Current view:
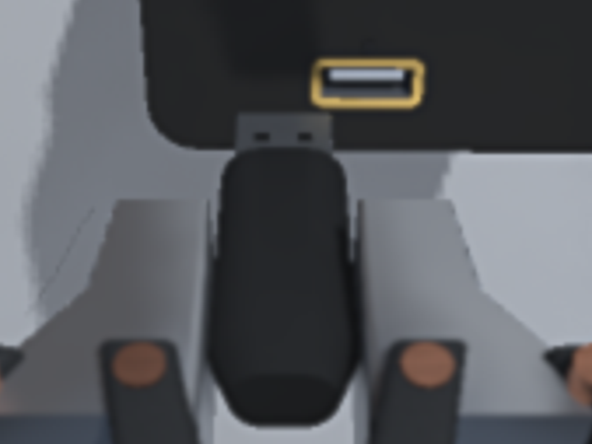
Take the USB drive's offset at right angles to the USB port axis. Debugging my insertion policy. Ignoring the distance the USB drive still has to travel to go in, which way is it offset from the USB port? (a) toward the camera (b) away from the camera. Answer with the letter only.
b
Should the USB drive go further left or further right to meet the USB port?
right
